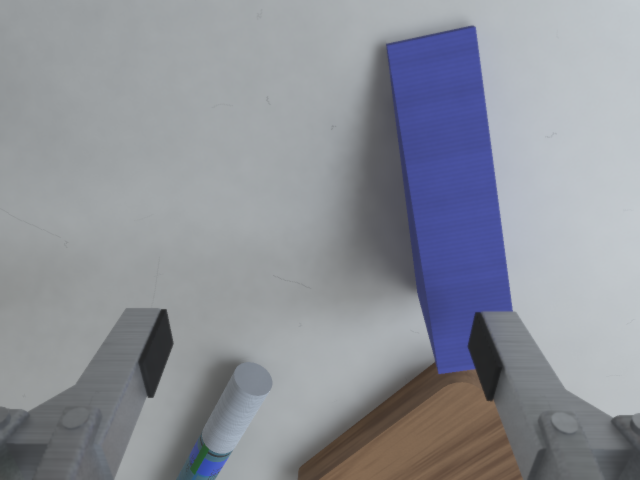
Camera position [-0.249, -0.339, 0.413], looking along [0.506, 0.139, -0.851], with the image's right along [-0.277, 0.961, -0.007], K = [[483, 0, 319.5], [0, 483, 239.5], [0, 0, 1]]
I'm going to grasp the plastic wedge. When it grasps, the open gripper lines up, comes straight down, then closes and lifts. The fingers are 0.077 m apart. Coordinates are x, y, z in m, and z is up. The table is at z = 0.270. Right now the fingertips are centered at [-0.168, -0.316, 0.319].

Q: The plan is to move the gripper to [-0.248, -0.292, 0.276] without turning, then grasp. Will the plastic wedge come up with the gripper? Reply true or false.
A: false

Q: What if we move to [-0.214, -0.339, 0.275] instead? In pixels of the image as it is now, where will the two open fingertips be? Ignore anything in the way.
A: [151, 82] and [426, 84]

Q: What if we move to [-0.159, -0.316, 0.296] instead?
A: [187, 296] and [439, 299]
